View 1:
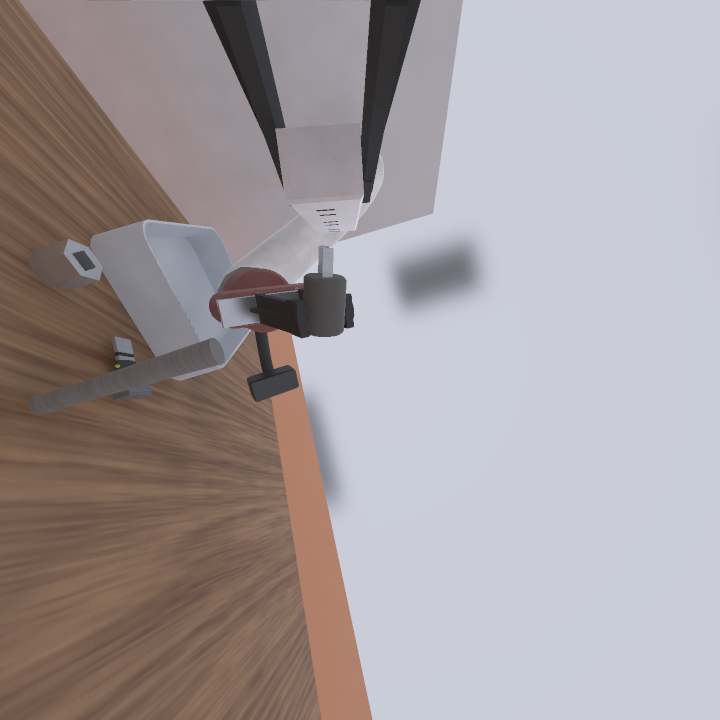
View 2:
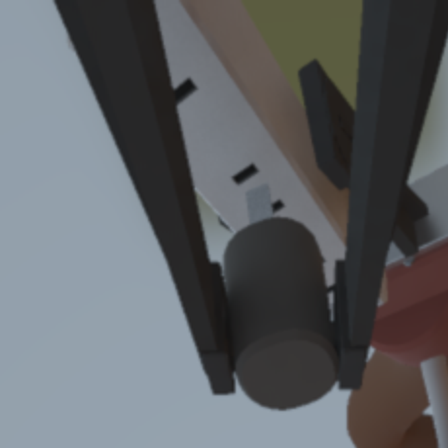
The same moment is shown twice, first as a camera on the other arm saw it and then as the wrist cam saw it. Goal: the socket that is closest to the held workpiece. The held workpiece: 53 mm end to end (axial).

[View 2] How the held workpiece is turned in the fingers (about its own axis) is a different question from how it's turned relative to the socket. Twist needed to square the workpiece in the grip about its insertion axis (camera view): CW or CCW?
CW
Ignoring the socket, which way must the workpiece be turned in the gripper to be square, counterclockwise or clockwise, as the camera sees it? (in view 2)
It must be turned clockwise in the gripper.
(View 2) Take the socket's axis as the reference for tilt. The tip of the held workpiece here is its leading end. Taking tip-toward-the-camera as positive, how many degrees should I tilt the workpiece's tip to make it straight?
11 degrees
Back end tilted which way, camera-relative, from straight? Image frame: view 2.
Toward the camera.
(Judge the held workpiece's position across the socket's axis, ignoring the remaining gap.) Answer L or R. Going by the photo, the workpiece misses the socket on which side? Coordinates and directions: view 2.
R
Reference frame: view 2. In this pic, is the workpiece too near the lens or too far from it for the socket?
Too near
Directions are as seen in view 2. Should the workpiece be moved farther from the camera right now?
Yes
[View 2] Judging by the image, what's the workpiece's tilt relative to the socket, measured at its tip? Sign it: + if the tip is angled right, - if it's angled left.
-3°
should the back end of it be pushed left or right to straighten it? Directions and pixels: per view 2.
left
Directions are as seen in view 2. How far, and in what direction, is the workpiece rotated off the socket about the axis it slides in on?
15 degrees clockwise
